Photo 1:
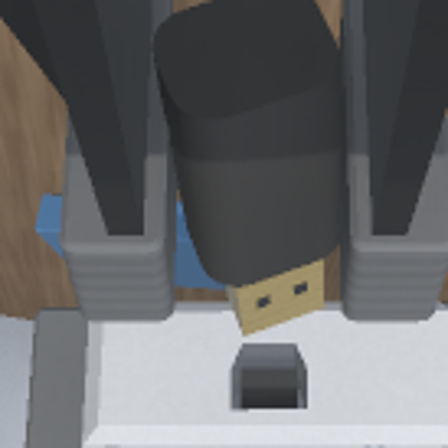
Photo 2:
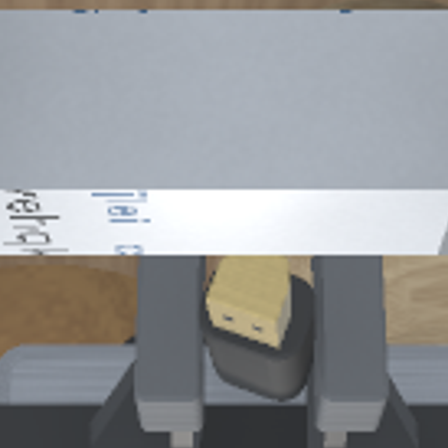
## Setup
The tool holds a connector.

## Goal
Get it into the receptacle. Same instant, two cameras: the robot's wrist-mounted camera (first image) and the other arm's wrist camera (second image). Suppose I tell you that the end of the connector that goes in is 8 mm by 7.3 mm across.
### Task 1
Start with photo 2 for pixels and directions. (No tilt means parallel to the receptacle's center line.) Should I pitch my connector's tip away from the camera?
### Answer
Yes.
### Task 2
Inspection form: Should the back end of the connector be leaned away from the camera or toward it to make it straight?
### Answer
The back end should be leaned 5° toward the camera.
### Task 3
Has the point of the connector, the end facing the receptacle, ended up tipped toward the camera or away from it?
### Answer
Toward the camera
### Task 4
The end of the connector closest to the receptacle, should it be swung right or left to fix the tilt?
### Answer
It should be swung right.
